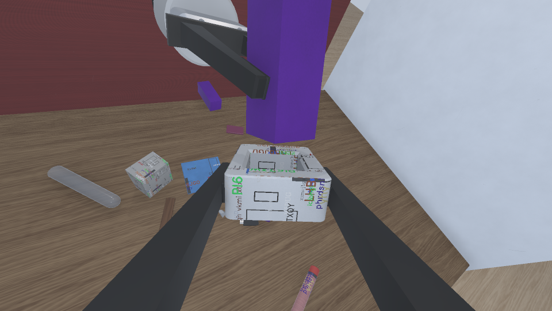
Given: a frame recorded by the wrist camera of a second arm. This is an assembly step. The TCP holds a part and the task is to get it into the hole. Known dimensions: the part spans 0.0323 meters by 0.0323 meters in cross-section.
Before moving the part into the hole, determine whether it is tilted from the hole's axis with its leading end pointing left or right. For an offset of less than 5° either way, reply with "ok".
ok
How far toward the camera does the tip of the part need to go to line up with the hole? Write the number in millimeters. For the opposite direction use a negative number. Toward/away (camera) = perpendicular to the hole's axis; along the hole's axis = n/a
6
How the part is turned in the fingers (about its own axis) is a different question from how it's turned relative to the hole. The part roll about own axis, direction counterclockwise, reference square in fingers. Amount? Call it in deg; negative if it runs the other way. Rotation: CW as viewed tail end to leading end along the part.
0
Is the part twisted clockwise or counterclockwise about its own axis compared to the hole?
Counterclockwise
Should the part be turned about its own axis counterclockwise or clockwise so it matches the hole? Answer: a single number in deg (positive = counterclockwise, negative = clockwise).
-34
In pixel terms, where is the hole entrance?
[275, 158]
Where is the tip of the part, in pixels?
[279, 136]
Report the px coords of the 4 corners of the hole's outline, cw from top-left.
[250, 150], [297, 152], [306, 169], [245, 166]
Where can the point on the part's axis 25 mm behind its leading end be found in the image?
[282, 96]
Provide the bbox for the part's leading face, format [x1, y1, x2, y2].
[245, 130, 314, 143]
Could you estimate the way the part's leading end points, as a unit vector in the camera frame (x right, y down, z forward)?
[-0.06, 0.95, 0.30]
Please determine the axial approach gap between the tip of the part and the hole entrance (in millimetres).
14 mm
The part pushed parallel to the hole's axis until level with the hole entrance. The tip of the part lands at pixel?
[278, 156]
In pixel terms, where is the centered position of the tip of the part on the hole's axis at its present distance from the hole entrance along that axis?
[276, 137]
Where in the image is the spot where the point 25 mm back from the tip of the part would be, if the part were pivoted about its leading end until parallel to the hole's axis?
[282, 96]
